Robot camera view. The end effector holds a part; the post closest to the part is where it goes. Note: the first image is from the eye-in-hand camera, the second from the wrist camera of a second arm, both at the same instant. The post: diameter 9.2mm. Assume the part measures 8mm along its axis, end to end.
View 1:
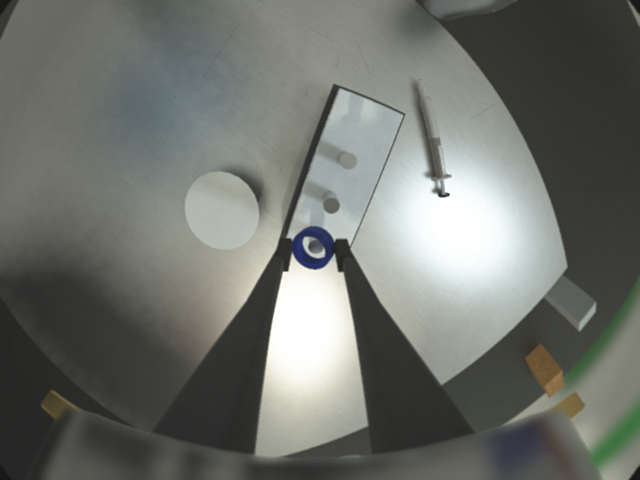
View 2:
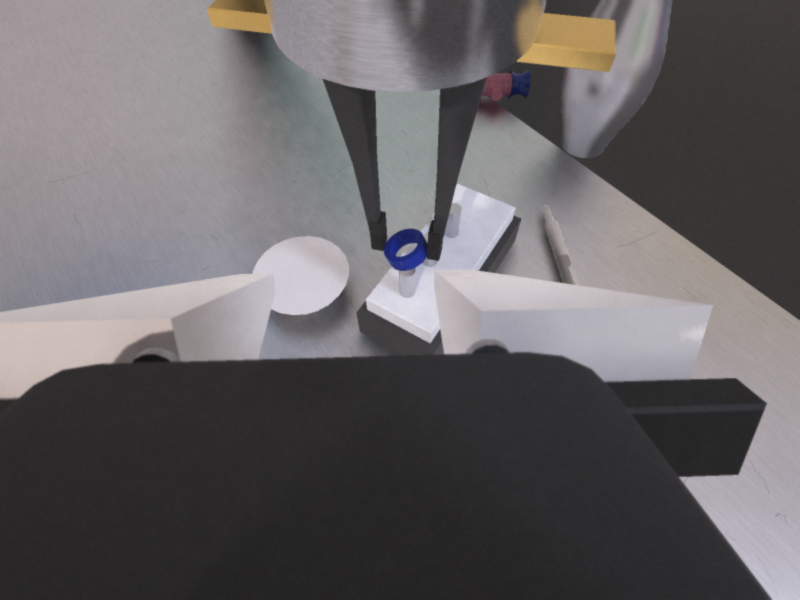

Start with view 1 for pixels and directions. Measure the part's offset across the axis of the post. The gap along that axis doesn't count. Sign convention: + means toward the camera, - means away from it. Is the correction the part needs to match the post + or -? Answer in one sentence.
The correction is -.
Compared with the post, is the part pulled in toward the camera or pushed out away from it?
Pulled in
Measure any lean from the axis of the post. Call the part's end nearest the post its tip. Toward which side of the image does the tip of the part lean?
Right
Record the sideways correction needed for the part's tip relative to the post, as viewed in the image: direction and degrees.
Left, 21°
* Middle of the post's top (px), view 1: (315, 246)
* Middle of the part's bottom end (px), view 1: (316, 245)
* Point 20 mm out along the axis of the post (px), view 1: (316, 263)
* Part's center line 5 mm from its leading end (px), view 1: (312, 248)
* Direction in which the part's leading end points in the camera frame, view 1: [0.34, -0.36, 0.87]
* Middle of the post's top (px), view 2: (407, 269)
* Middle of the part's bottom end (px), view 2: (409, 254)
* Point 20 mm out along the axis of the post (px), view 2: (407, 245)
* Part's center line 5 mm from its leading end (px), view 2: (405, 248)
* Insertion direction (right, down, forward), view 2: [0.02, 0.55, 0.84]
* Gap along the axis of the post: 7.4 mm
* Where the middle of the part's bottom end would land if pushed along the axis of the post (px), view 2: (409, 263)
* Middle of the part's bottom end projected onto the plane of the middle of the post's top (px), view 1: (316, 239)
